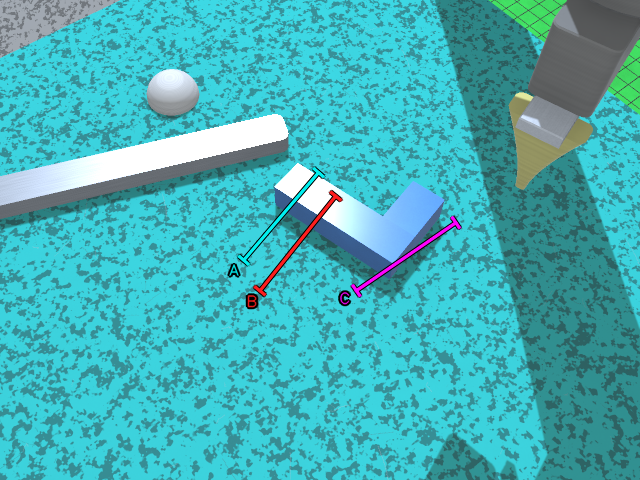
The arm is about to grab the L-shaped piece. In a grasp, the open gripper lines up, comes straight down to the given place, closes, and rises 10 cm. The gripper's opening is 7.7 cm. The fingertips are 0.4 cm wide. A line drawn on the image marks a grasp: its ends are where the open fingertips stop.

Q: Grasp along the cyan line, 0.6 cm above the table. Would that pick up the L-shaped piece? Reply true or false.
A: true
